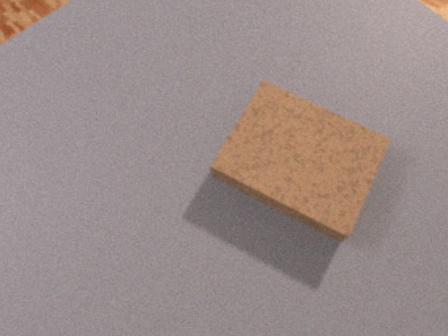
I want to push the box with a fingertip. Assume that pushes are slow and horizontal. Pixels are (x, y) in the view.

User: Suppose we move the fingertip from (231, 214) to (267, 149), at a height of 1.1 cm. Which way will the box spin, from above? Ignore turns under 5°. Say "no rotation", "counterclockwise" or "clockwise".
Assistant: clockwise
